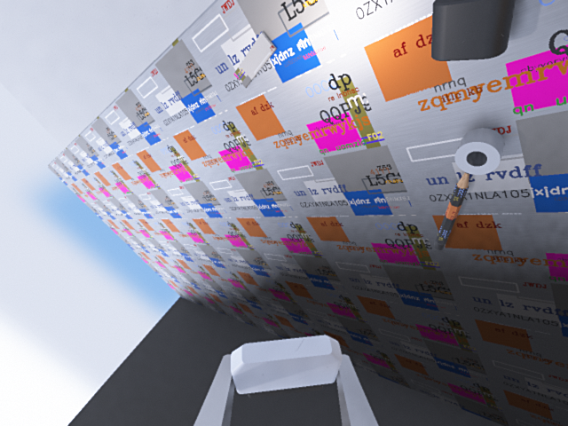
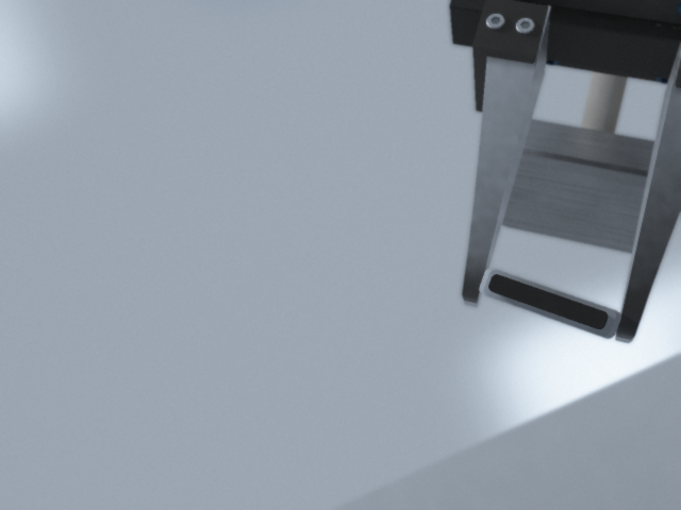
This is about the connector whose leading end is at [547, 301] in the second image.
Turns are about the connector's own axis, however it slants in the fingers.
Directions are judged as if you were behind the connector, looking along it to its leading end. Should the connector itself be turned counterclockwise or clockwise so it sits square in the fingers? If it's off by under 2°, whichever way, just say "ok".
clockwise

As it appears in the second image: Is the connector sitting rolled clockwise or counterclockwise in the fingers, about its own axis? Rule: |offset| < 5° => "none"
clockwise

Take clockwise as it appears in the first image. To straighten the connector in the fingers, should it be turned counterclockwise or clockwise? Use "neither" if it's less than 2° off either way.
clockwise

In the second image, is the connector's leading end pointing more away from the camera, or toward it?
toward

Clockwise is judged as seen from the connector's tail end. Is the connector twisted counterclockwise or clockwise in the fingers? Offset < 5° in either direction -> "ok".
counterclockwise
